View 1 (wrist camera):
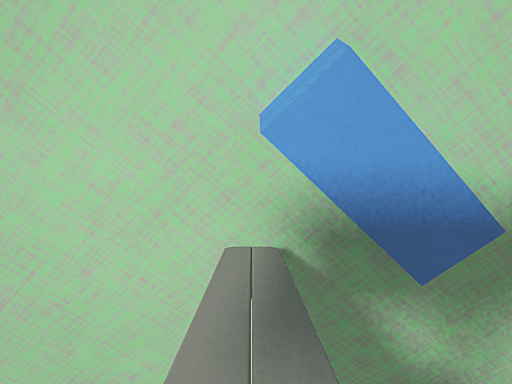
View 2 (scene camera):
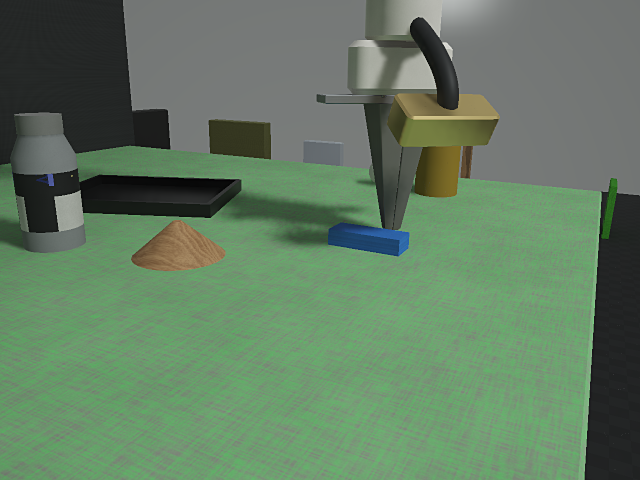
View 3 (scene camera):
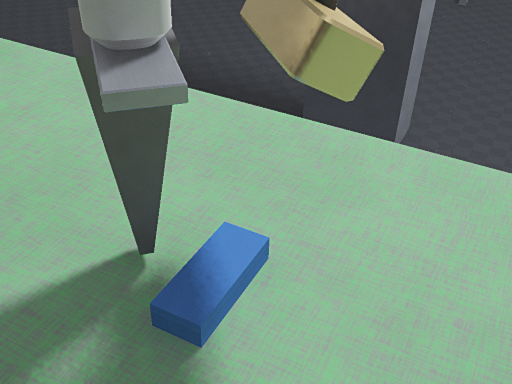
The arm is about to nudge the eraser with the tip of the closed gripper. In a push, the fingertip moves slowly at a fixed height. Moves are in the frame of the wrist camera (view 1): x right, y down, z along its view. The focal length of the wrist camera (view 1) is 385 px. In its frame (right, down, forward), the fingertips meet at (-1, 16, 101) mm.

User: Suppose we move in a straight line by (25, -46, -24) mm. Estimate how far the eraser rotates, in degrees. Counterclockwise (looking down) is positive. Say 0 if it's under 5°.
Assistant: -49

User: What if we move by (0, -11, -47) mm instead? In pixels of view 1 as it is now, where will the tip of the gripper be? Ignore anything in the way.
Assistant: (248, 231)

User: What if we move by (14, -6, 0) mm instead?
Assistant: (305, 229)
